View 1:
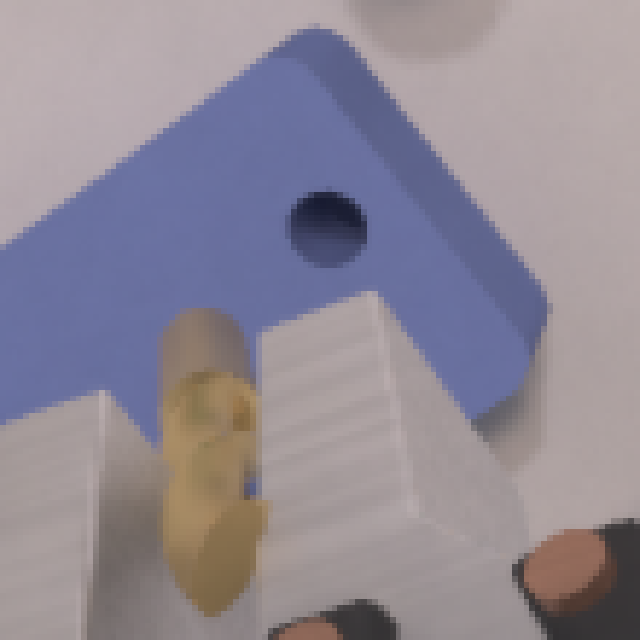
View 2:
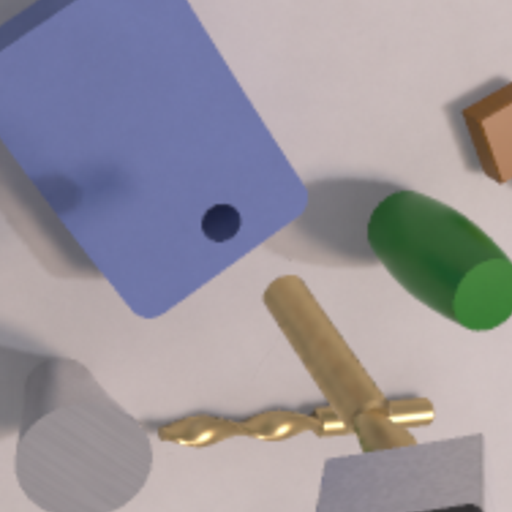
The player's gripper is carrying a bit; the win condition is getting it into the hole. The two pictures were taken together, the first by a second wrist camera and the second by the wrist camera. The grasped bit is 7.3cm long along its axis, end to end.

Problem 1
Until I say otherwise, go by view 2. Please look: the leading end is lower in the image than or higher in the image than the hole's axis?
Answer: higher
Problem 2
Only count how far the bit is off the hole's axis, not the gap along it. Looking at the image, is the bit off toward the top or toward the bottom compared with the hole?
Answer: It's off toward the top of the image.
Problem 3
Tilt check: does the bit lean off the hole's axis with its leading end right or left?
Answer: left
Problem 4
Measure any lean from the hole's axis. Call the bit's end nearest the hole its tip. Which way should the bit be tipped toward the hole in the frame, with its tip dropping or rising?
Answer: dropping
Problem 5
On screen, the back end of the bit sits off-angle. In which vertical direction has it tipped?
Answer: Down
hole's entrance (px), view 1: (327,229)
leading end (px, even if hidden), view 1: (203,348)
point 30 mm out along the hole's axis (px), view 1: (262,305)
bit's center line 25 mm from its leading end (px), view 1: (209,402)
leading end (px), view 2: (281,289)
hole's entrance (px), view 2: (221,223)
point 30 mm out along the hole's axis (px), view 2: (267,281)
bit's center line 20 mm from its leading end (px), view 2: (333,367)
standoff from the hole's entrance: 40 mm
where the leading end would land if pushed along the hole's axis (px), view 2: (216,209)
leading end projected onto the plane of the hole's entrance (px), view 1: (298,239)
